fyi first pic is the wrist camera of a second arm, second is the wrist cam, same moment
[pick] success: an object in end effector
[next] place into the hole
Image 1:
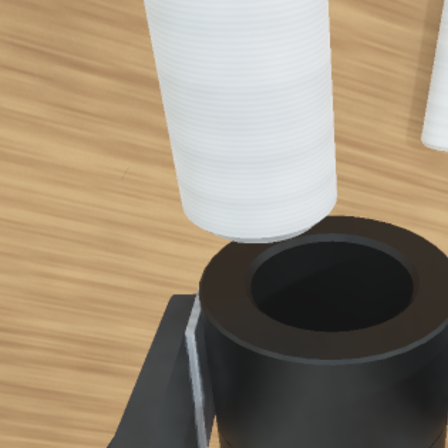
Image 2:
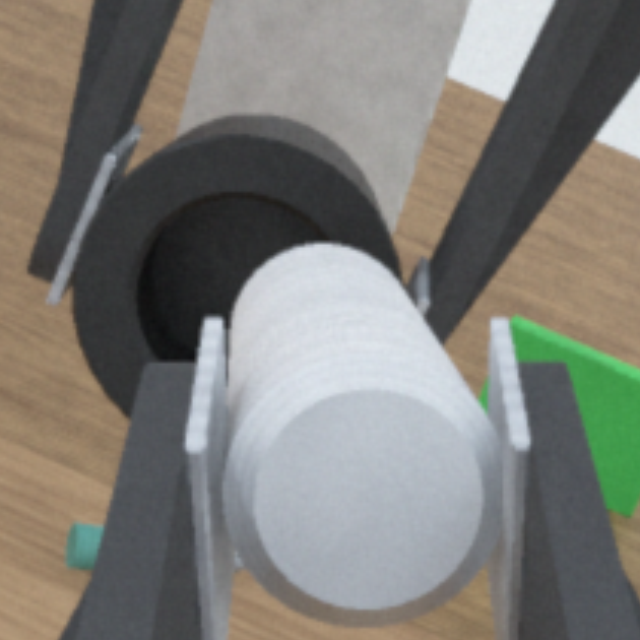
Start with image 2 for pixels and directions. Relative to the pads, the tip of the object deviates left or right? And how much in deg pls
Left, 4°

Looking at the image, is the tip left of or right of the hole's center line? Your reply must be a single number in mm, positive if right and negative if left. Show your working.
Tip at x=323, y=333, hole at x=240, y=303
Gap along the axis ≈ 10.5 mm
Pushed straight in, it lands at x=322, y=315
Its miss has a component of 82.1 px right
Scale that way ≈ 10.35 px/mm
Offset = 82.1 / 10.35 = 7.9 mm
Answer: 7.9

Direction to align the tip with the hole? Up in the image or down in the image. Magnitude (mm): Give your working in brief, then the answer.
Tip at x=323, y=333, hole at x=240, y=303
Gap along the axis ≈ 10.5 mm
Pushed straight in, it lands at x=322, y=315
Its miss has a component of 14.1 px down in the image
Scale that way ≈ 10.19 px/mm
Offset = 14.1 / 10.19 = 1.4 mm
Answer: Up, 1.4 mm

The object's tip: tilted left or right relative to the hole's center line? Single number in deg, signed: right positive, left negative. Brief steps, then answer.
Tip at x=323, y=333
50 mm back along its center line: x=357, y=458
If it were straight, that would be at x=326, y=462
The difference has a component of 31.3 px right
At about 15.8 px/mm, that's 31.3 / 15.8 = 2.0 mm
Its rear end leans asin(2.0 / 50) = 2° that way, so its tip points left
Answer: -2
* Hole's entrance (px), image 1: x=332, y=278
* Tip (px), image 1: x=262, y=211
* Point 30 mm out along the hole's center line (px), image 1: x=329, y=28
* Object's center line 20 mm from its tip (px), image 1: x=241, y=28
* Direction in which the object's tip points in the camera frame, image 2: [-0.16, -0.25, 0.96]
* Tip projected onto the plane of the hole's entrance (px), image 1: x=267, y=288
